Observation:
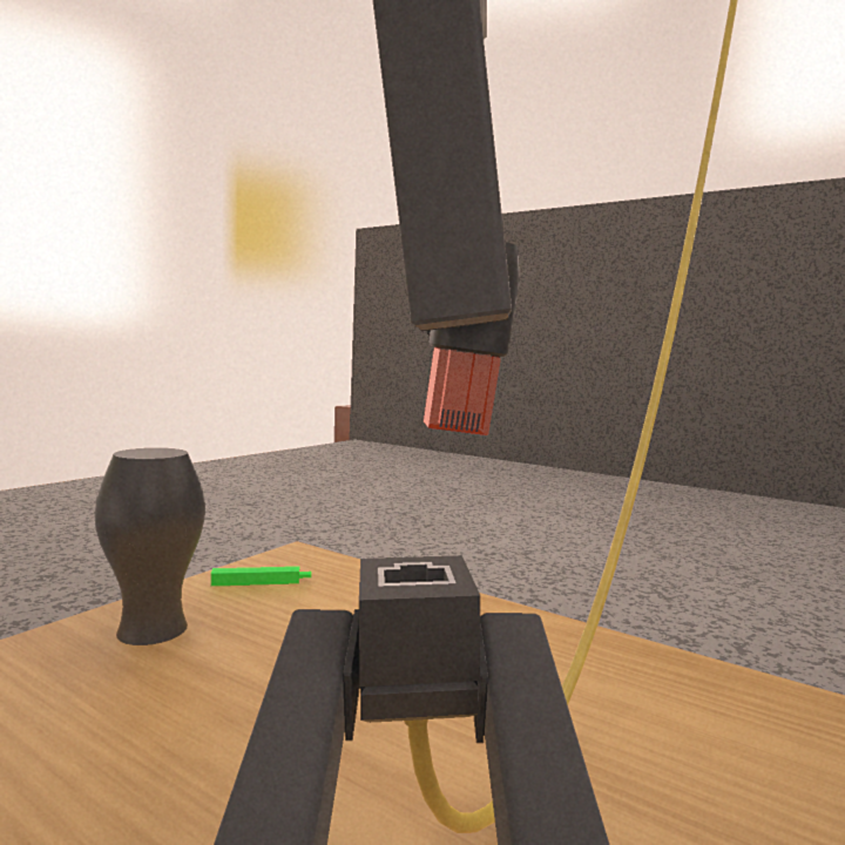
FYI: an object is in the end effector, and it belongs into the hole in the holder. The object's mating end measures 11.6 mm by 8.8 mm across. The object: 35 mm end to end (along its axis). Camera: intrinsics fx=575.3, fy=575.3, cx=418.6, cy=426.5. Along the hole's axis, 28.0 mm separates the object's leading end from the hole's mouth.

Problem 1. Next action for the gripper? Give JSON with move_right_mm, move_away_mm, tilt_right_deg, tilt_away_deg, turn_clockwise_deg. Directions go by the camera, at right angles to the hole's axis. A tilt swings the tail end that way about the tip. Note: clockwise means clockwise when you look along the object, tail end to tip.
{"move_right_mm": -7.6, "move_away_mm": -3.8, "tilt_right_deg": -8, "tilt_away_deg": 2, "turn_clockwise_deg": 2}
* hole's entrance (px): (415, 575)
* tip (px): (455, 428)
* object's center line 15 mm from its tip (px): (467, 351)
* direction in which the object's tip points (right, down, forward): [-0.14, 0.98, 0.16]
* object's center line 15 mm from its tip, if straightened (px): (455, 350)
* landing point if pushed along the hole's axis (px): (454, 568)
